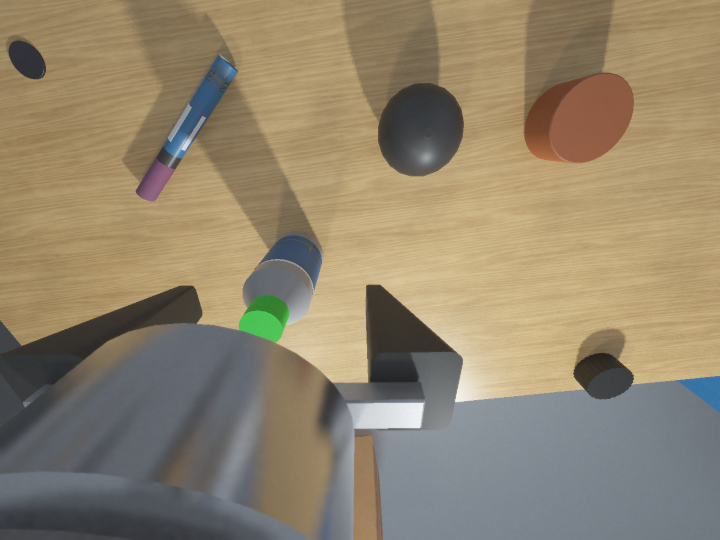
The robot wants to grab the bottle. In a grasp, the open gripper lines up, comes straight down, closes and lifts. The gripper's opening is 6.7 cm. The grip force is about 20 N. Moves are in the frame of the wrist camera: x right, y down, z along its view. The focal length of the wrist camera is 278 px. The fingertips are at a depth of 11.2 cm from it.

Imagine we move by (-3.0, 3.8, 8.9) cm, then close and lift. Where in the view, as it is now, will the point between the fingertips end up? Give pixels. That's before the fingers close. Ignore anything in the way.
(275, 339)

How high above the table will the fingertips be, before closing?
11.2 cm

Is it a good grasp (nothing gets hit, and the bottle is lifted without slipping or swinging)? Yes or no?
No
